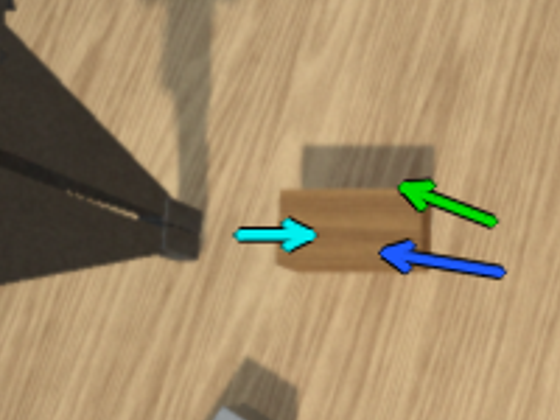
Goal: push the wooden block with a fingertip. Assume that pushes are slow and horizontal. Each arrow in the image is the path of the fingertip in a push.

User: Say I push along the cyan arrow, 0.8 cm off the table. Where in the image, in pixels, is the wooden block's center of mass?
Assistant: [357, 232]

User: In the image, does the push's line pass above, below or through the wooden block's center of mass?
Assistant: Through it

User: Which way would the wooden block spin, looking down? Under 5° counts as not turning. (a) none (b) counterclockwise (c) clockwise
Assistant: a
